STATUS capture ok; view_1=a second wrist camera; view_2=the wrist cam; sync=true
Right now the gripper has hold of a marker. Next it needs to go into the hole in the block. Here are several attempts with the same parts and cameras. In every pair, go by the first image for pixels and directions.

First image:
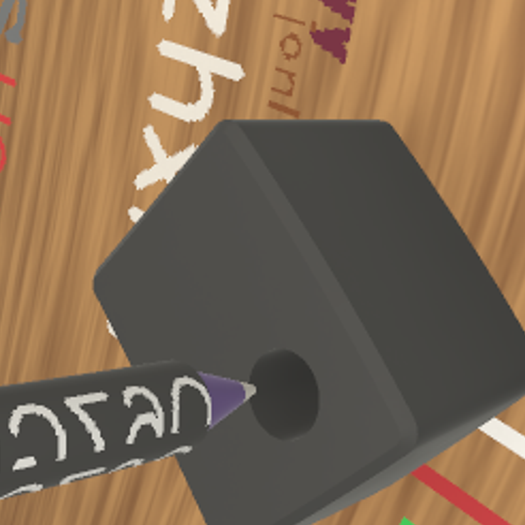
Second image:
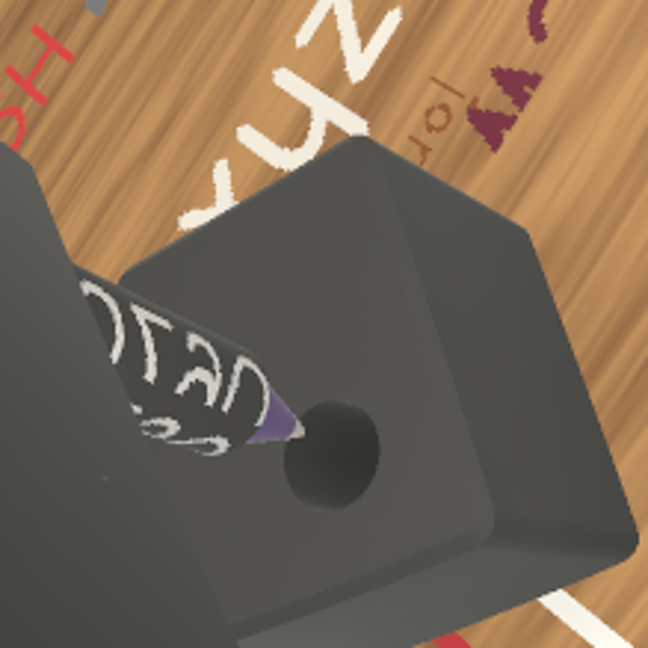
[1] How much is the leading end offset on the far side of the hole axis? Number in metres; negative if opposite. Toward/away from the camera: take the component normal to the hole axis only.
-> 0.000
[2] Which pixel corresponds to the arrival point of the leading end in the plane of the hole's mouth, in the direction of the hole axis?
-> x=278, y=382

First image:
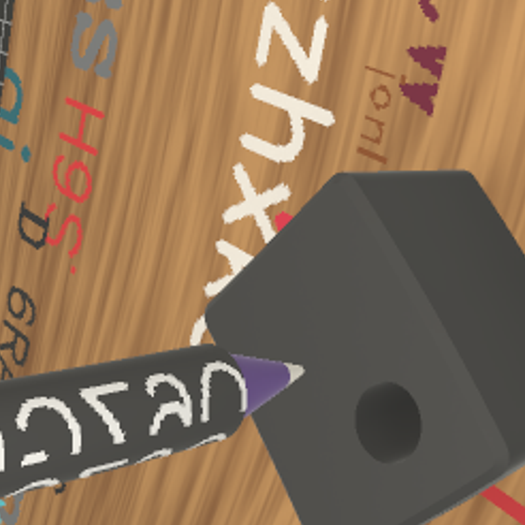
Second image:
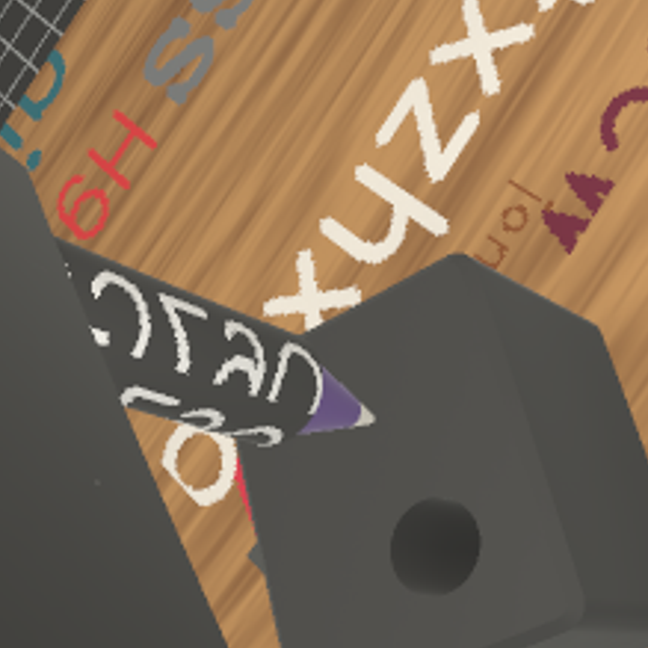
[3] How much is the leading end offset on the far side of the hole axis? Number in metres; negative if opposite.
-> -0.008
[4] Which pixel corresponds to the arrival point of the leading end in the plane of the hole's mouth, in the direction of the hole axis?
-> x=412, y=340

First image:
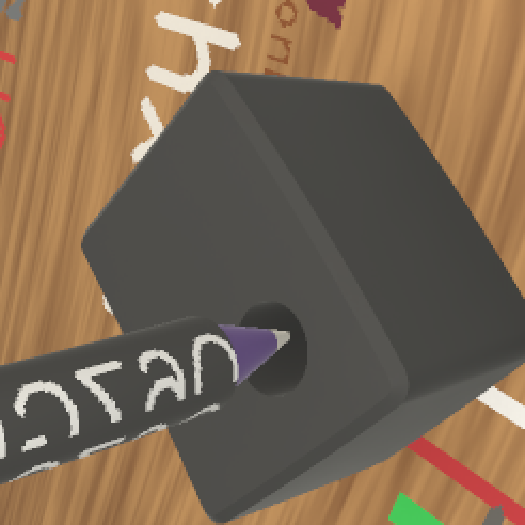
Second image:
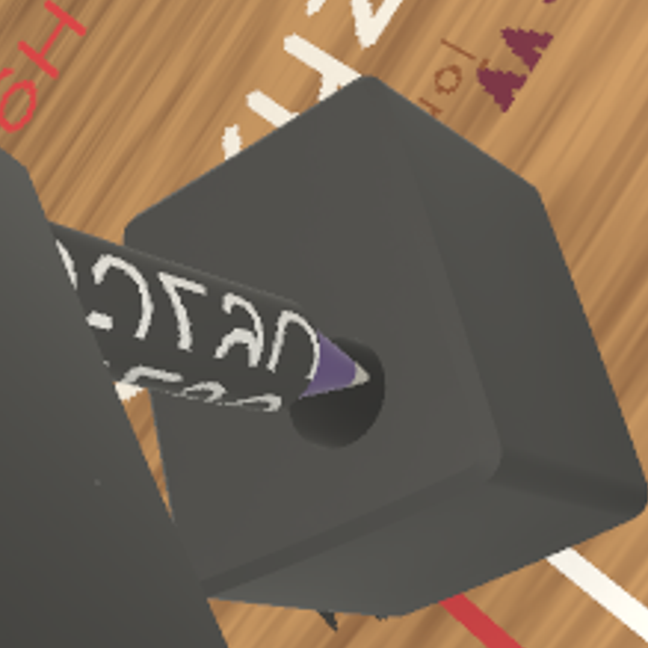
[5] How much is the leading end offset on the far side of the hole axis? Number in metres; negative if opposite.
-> -0.005
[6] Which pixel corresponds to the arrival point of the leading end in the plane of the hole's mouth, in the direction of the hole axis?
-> x=294, y=334

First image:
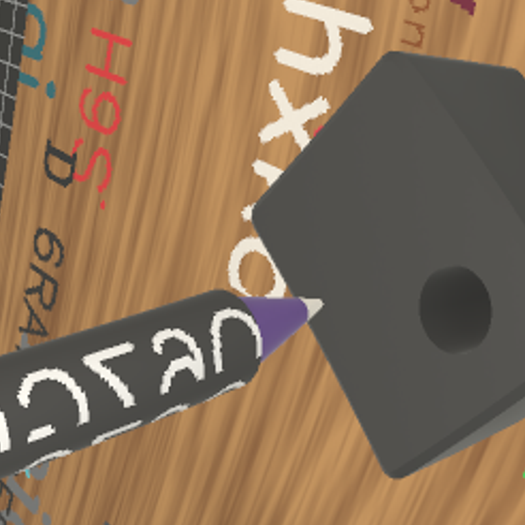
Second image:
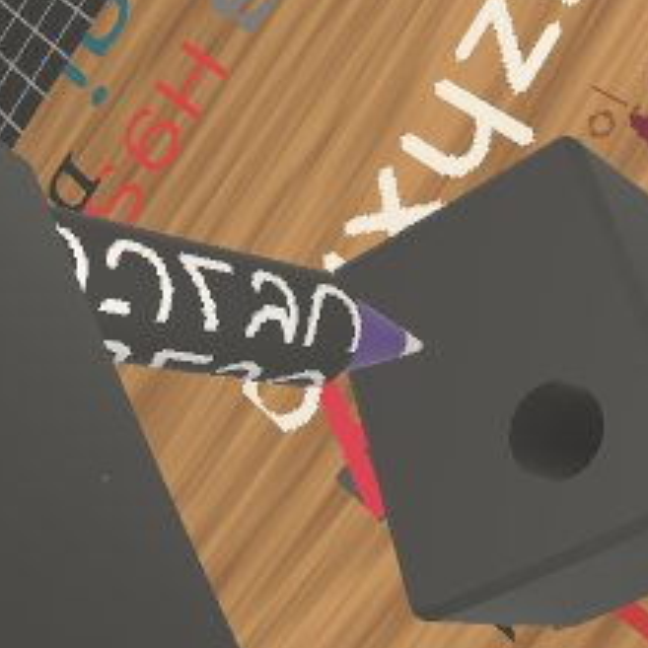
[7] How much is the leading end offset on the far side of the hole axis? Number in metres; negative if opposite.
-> 0.002
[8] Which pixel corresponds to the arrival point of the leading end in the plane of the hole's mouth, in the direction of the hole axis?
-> x=437, y=279

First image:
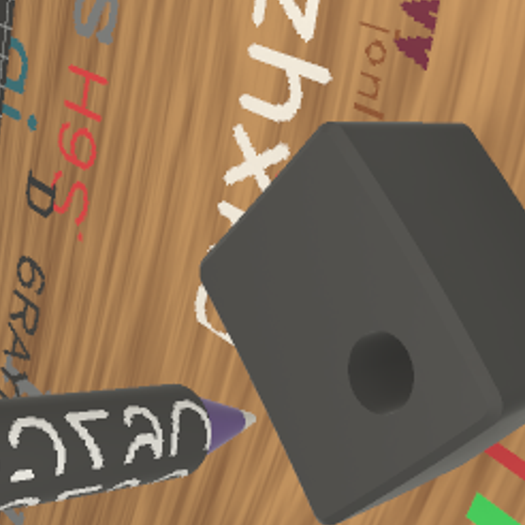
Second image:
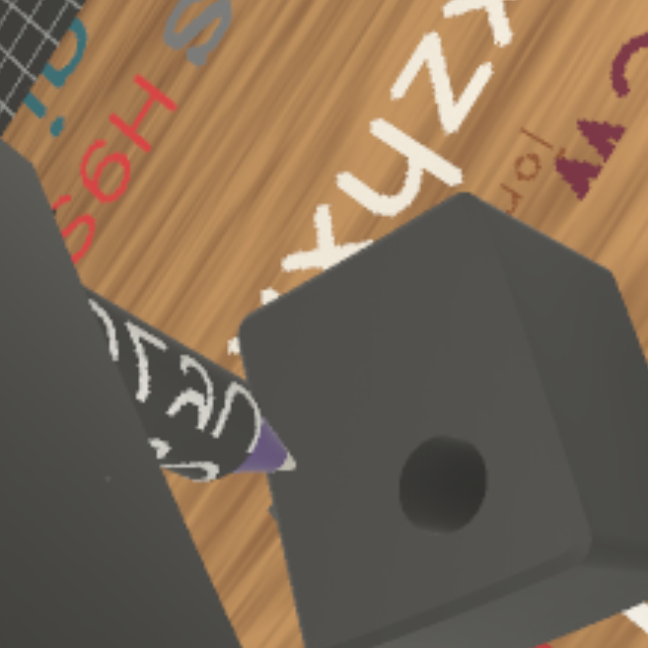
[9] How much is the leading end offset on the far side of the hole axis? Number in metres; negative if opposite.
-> 0.002
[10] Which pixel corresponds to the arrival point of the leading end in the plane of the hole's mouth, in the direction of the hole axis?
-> x=371, y=382
